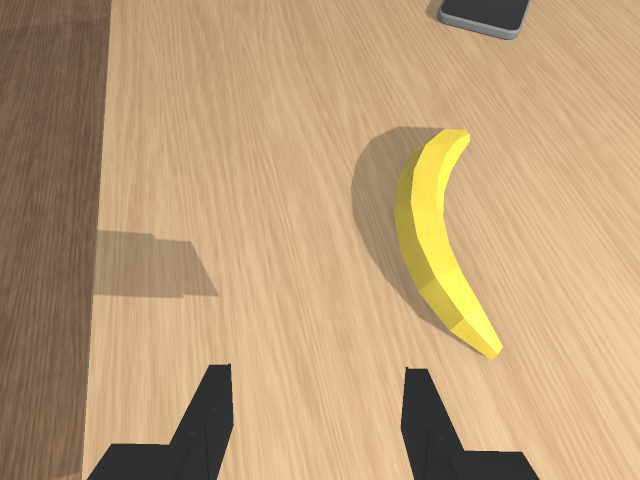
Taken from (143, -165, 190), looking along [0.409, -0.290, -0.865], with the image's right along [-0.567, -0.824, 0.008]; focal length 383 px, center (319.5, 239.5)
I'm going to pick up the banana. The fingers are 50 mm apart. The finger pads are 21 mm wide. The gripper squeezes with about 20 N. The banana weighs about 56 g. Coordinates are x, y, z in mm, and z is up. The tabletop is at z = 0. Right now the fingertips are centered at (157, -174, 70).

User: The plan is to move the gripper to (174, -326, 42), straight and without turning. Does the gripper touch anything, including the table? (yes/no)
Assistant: no
